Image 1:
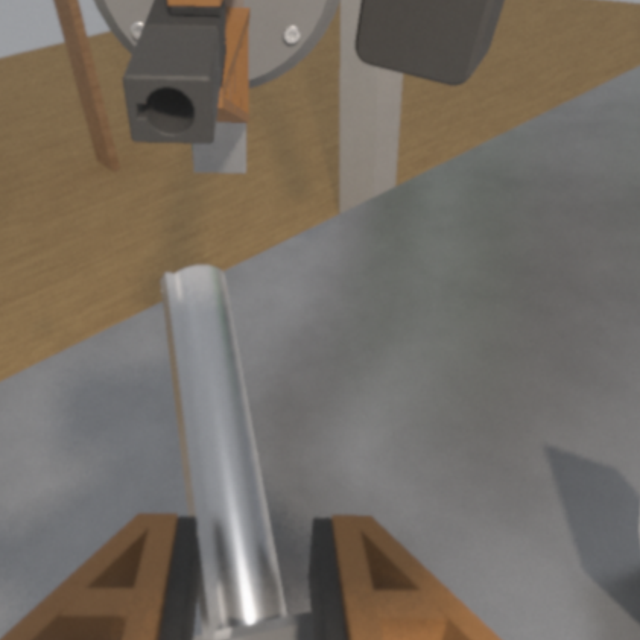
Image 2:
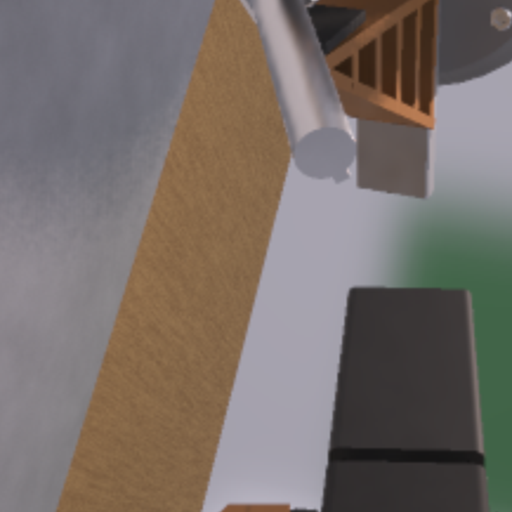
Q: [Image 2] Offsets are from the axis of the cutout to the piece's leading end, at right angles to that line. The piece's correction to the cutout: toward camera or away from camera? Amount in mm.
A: Away from camera, 5 mm.

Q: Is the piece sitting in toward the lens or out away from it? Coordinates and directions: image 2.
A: in

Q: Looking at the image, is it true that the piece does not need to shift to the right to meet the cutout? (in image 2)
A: No

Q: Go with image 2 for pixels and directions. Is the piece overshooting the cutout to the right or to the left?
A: left

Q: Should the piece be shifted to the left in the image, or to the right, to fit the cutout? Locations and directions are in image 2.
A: It should be shifted to the right.

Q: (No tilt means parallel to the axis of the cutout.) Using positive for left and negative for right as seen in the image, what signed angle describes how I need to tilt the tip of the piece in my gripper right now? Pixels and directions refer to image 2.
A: 17°

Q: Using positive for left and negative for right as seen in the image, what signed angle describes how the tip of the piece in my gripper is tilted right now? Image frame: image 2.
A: -17°

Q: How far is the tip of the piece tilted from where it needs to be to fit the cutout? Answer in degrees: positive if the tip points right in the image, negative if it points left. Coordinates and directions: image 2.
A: +17°

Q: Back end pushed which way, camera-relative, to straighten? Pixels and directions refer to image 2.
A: Away from the camera.

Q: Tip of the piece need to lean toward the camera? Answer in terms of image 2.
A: Yes

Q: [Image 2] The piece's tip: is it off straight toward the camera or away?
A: Away, by 10°.
